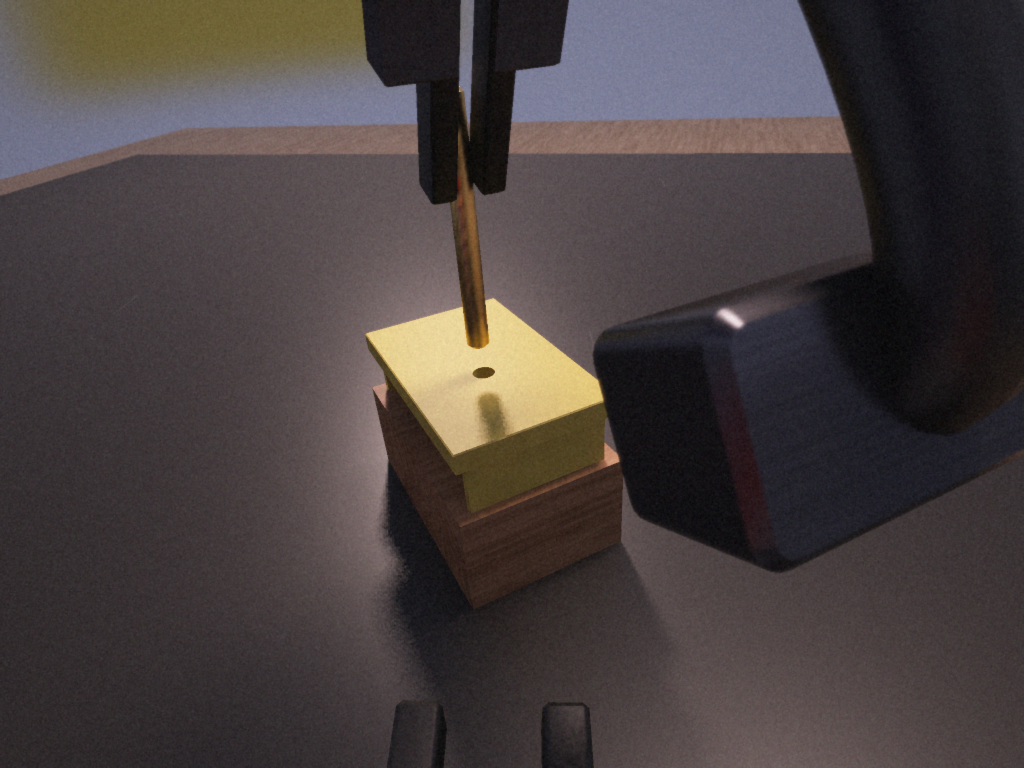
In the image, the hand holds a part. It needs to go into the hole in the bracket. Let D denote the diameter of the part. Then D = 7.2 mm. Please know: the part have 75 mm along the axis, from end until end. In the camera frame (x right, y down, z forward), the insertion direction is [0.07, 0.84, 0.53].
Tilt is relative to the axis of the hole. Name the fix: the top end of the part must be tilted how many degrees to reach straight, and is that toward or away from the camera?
2 degrees toward the camera

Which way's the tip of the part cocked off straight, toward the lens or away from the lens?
Toward

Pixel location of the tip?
[478, 345]

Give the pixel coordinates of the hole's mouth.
[483, 372]

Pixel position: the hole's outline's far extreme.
[483, 367]

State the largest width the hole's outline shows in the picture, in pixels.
23 px

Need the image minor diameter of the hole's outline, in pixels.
12 px

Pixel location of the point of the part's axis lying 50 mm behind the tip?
[460, 185]

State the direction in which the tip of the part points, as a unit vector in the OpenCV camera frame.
[0.07, 0.86, 0.50]

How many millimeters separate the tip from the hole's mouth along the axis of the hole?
10.6 mm

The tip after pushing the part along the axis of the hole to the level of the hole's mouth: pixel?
[481, 373]

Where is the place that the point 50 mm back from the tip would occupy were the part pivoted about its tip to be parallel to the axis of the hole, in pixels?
[460, 187]
